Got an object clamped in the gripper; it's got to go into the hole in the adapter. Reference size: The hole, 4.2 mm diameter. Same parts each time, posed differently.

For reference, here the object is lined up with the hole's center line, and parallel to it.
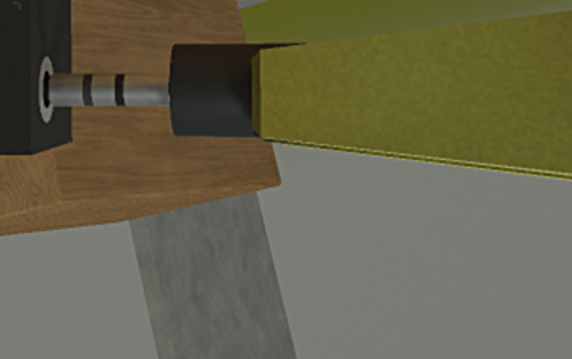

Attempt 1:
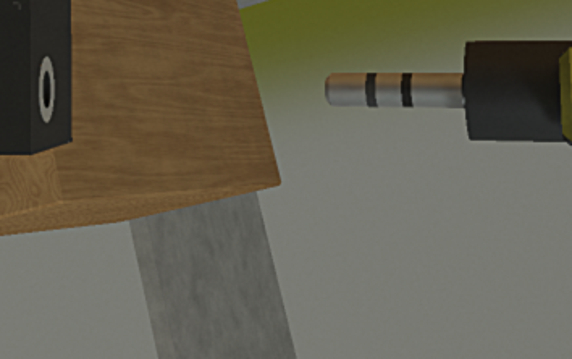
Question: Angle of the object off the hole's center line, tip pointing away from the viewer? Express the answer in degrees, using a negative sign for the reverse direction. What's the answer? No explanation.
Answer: 10
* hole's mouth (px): (46, 89)
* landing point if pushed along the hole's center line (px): (46, 88)
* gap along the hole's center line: 29.9 mm

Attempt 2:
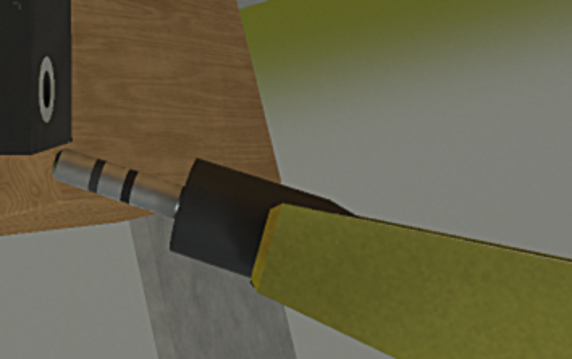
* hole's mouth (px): (46, 89)
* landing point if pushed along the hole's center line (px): (37, 162)
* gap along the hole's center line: 2.0 mm

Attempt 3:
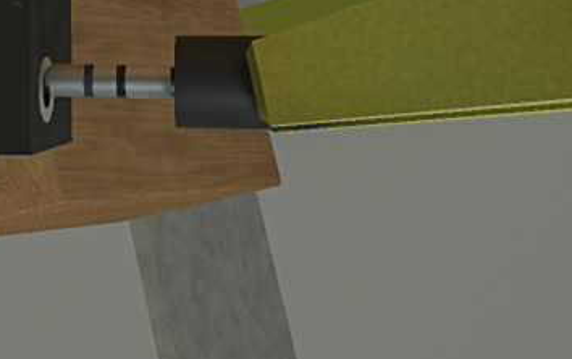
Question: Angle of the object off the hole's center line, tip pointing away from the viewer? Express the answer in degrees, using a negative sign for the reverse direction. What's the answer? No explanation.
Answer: -5
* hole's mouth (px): (46, 89)
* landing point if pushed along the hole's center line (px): (44, 80)
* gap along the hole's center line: 0.3 mm

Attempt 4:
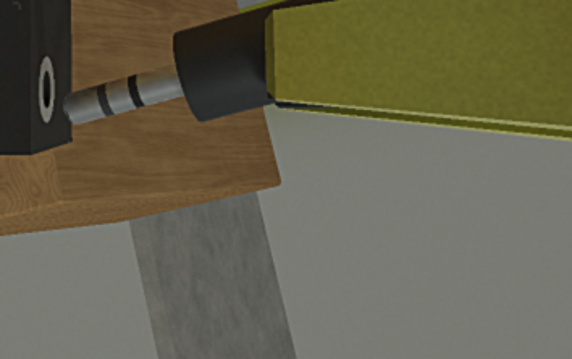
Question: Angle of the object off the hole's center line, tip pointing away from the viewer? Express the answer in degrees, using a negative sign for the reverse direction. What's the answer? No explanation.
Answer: 6
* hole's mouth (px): (46, 89)
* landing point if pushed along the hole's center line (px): (46, 110)
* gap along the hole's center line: 2.4 mm
